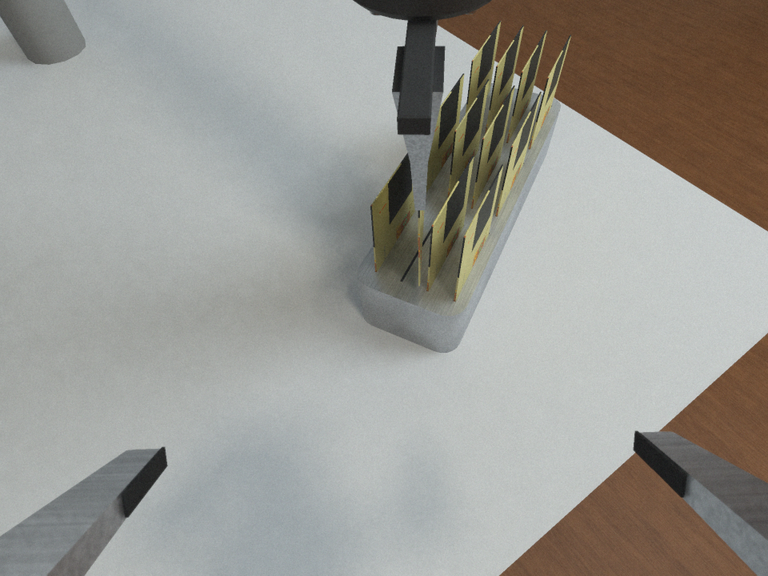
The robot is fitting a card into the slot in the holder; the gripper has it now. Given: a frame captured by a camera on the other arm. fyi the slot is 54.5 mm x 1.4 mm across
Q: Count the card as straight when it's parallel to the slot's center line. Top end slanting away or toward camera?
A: toward
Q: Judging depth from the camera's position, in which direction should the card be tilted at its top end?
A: Away from the camera's position
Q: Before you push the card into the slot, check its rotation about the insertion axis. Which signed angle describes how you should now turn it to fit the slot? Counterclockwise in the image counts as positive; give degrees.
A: -21°
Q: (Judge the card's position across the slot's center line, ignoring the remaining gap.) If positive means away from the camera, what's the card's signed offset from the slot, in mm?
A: -5.9 mm
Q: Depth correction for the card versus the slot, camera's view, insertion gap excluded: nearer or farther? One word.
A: farther
